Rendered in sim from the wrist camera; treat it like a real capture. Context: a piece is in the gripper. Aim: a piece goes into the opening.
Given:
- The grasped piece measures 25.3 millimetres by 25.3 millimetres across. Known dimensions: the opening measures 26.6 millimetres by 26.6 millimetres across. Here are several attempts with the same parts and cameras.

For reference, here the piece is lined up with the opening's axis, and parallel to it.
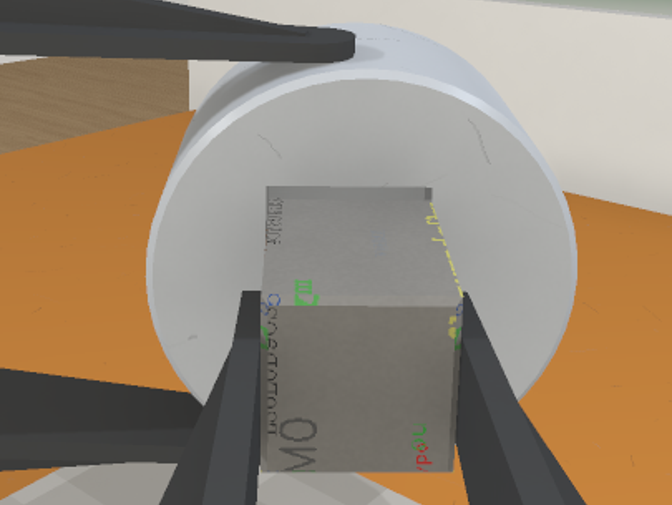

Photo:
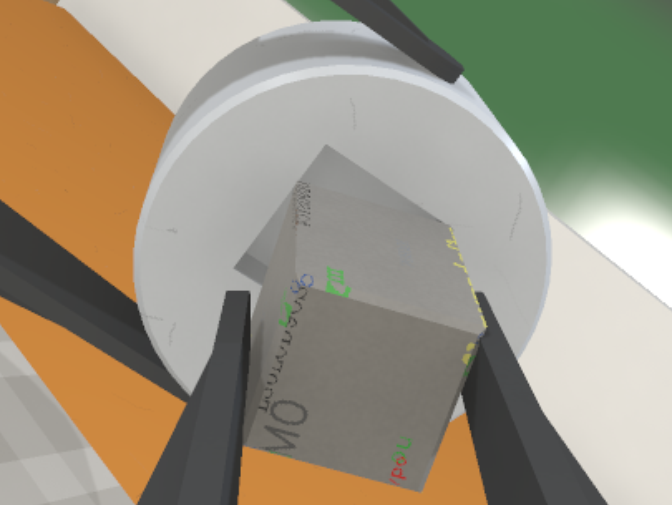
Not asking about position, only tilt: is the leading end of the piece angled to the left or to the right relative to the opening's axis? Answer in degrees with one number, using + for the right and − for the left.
2
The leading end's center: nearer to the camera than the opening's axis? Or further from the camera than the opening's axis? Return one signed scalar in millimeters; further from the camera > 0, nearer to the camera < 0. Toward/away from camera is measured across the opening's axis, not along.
0
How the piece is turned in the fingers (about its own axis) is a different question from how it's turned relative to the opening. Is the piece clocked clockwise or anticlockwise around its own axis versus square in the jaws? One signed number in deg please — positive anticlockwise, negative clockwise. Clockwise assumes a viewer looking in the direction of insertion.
-17
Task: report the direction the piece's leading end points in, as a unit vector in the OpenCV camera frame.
[-0.02, -0.24, 0.97]

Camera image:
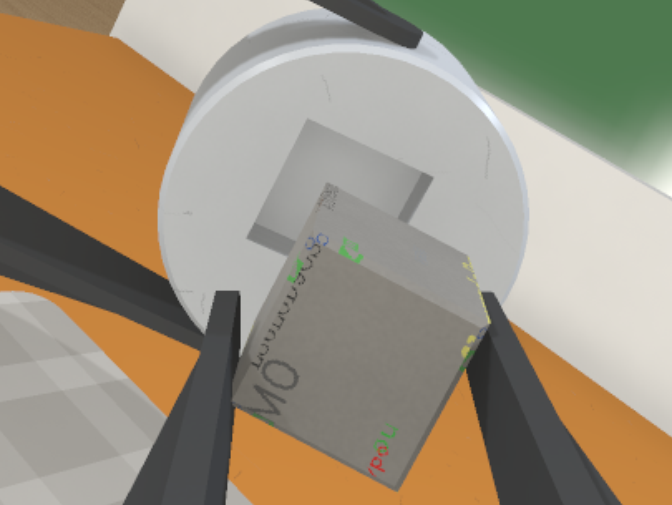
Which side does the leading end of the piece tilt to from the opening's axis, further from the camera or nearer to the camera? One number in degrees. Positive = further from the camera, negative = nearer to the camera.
10
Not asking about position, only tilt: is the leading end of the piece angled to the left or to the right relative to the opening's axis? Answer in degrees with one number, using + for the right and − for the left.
3
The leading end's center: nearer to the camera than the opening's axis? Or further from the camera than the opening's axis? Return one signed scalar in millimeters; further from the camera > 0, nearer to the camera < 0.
1
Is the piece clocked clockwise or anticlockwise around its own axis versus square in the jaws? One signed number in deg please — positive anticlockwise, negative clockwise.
-26
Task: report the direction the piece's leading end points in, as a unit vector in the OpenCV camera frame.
[0.06, -0.07, 1.00]

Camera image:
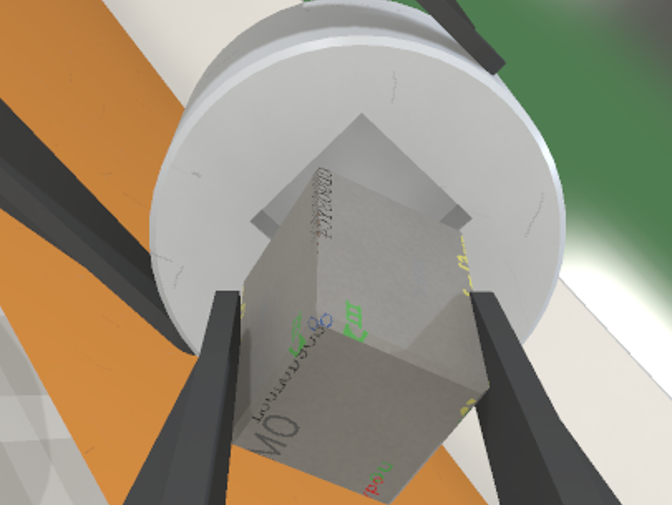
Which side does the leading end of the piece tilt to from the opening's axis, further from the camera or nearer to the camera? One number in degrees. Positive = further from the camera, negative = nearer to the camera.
-13
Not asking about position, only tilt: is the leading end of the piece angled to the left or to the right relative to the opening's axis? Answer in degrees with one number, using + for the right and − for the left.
3
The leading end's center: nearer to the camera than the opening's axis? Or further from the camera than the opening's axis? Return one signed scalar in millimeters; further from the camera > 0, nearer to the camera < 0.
1
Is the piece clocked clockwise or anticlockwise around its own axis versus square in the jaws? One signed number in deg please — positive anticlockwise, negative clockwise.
-28
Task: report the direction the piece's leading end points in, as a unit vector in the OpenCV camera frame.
[0.00, -0.46, 0.89]

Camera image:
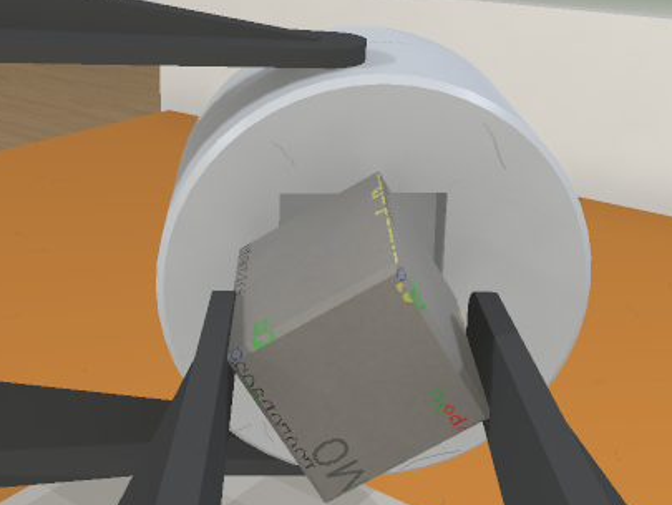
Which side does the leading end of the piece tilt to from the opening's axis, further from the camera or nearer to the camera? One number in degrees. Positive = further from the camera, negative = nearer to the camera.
0
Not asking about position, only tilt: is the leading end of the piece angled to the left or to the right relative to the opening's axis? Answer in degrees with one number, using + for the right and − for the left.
2
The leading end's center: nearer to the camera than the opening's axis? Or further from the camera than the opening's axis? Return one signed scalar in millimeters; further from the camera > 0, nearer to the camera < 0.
-1
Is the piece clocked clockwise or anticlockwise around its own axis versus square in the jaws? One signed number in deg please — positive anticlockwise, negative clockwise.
32
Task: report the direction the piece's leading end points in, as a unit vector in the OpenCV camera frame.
[-0.02, -0.24, 0.97]
